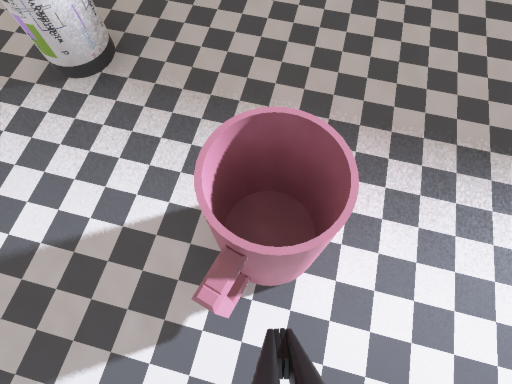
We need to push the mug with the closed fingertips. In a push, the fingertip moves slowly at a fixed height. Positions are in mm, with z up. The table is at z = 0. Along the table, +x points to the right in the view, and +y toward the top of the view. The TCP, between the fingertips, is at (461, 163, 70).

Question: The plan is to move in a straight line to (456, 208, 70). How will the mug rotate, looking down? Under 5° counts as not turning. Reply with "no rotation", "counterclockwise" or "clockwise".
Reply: no rotation
